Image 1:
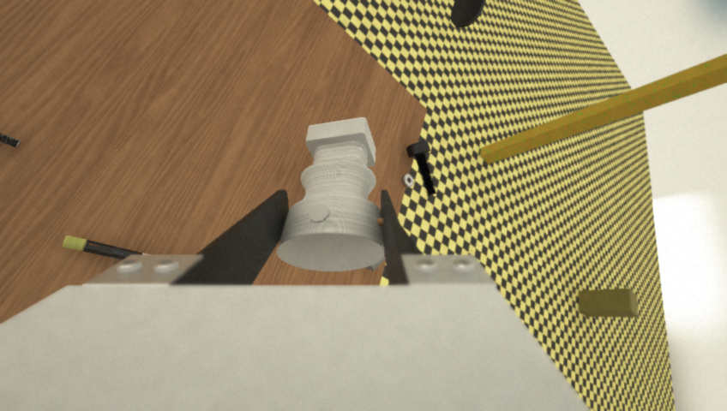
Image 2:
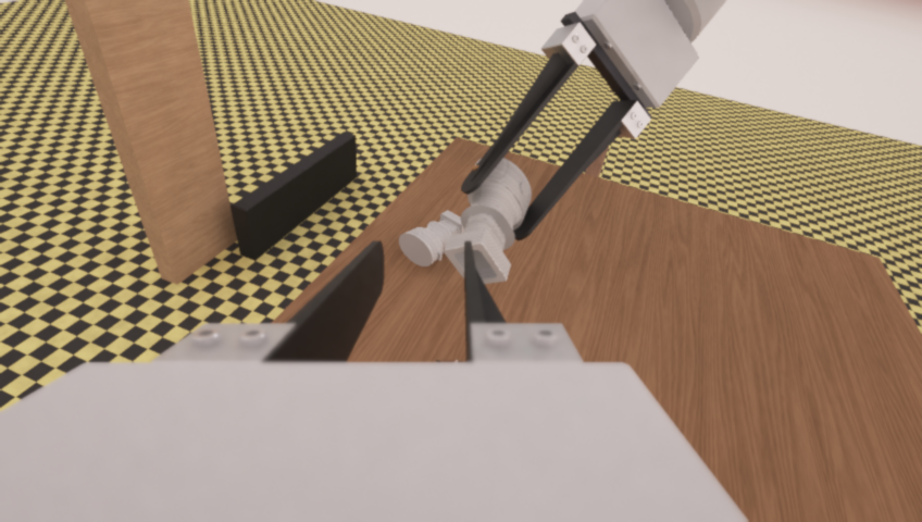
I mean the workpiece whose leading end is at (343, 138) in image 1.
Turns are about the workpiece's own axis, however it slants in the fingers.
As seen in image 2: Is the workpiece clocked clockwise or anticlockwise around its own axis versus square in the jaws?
Clockwise

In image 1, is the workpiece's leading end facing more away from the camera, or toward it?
Away

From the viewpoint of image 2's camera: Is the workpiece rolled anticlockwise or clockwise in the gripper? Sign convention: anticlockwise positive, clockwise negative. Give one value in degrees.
-14

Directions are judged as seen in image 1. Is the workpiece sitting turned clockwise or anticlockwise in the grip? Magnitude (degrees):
14 degrees anticlockwise
